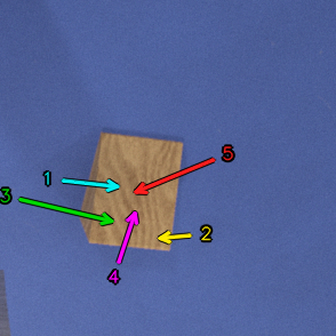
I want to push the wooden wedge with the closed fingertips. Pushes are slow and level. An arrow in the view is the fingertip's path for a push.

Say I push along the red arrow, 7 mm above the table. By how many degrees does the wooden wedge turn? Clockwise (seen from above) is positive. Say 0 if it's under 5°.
-6
